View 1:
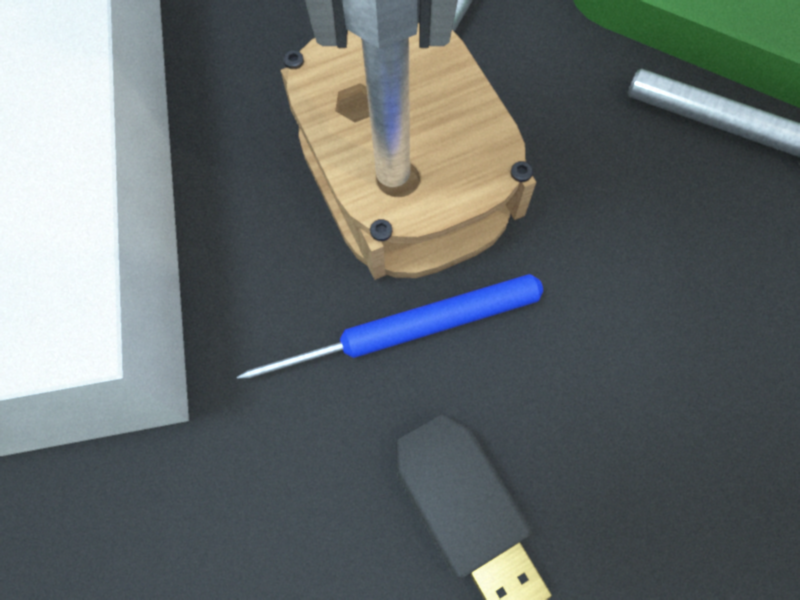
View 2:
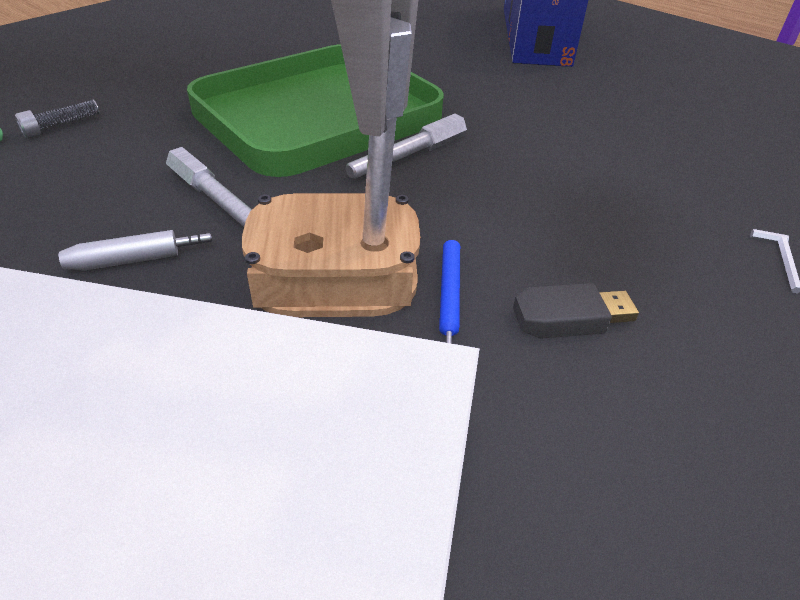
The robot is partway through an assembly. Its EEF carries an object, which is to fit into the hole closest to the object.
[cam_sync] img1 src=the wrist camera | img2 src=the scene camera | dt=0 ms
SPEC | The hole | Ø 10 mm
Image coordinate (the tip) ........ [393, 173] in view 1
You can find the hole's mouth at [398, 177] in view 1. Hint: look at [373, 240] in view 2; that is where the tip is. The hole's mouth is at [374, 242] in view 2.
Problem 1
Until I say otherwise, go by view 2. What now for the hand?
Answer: Tilt the object's top 4 degrees left and 2 degrees farther from the camera, pivoting on its tip. Shift the object 1.0 mm farther from the camera. Then guide it straight in.
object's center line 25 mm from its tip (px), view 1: [389, 109]
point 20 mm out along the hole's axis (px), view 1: [397, 123]
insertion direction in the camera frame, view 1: [0.01, 0.37, 0.93]
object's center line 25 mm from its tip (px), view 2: [378, 180]
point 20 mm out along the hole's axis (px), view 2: [374, 194]
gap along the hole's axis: 1.8 mm
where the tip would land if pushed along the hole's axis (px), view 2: [373, 244]
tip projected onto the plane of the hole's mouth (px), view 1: [393, 177]

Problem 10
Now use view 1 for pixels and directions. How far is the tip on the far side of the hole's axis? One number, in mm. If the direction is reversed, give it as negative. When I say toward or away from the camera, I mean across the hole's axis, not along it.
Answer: 0.1

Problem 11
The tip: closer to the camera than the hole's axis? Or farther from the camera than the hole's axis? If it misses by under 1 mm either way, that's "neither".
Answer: neither
